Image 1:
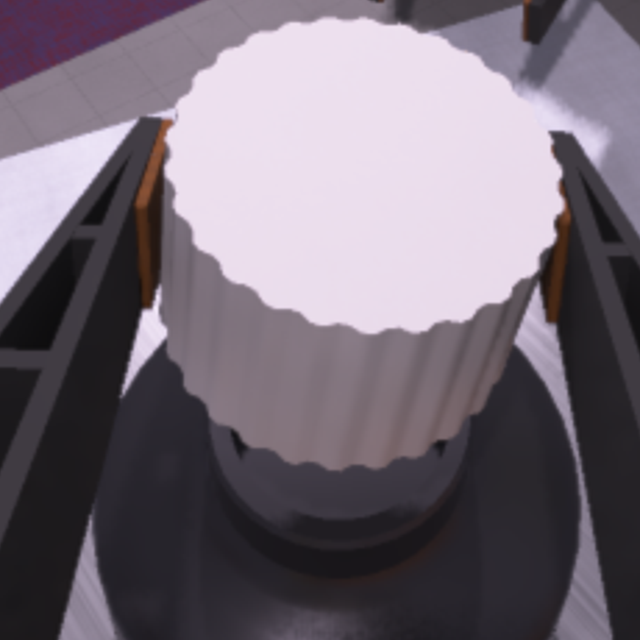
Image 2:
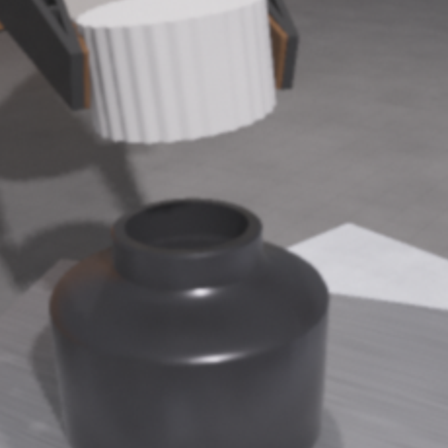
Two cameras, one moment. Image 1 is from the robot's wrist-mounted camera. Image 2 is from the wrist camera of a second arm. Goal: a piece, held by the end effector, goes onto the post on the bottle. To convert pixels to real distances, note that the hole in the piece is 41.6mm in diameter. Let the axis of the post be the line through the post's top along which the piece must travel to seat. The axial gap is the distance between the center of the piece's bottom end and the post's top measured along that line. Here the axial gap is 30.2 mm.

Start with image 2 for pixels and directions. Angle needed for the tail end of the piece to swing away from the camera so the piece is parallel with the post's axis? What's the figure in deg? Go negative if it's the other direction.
1
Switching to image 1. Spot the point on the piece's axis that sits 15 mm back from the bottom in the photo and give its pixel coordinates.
(352, 223)
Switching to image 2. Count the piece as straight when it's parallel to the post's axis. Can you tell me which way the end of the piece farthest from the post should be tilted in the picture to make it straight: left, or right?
Right
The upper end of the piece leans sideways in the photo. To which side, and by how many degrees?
Left, 6°
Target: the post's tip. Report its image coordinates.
(186, 223)
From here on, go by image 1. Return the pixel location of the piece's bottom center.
(337, 294)
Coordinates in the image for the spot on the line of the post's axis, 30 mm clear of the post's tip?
(343, 284)
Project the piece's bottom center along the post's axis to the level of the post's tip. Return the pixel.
(334, 415)
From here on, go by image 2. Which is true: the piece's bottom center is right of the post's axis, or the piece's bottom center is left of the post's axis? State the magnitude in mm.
0 mm
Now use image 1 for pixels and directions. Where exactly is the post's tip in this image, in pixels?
(340, 404)
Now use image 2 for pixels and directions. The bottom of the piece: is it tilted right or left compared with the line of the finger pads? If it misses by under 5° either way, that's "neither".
right
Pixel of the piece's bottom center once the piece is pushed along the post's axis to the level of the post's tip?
(187, 221)
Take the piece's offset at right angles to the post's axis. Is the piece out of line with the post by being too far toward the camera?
No
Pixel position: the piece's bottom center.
(184, 111)
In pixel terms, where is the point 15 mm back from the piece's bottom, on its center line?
(176, 55)
